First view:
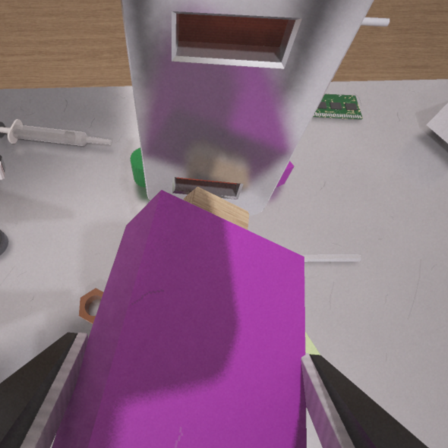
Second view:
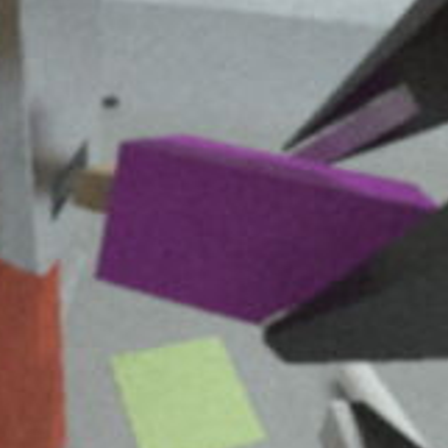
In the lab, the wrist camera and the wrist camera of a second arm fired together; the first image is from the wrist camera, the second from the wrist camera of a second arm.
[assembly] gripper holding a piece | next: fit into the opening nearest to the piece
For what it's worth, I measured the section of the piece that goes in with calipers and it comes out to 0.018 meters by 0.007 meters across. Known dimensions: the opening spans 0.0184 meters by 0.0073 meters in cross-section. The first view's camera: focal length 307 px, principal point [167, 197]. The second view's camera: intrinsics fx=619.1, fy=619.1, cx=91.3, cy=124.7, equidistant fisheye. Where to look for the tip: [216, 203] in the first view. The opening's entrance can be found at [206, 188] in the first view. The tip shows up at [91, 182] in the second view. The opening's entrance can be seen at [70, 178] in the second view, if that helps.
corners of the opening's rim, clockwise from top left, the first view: [174, 178], [240, 184], [236, 198], [174, 192]
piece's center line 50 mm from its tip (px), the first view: [183, 406]
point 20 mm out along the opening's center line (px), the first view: [200, 254]
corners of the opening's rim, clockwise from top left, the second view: [86, 139], [86, 168], [53, 219], [52, 188]
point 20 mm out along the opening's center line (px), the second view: [169, 198]
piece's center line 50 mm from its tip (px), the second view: [336, 242]
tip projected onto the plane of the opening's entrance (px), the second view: [77, 179]
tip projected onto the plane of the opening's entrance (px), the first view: [217, 195]

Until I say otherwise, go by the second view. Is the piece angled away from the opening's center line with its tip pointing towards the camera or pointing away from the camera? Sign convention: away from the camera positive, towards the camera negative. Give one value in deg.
5

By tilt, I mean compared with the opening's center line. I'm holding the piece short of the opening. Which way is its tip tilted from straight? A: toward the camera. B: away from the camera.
B

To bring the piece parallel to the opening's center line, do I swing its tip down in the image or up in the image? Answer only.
down

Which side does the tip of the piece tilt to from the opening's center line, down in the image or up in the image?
up

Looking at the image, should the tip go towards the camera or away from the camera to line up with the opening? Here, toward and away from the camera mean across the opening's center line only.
towards

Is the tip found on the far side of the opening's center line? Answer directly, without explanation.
yes

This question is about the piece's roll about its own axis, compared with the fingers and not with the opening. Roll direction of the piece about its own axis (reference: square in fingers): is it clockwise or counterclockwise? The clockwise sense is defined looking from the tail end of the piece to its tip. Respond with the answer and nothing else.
clockwise

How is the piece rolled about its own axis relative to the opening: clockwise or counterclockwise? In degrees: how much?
clockwise, 27 degrees

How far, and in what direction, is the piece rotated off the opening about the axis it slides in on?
27 degrees clockwise

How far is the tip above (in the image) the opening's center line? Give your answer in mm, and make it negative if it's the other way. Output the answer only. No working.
-0.1
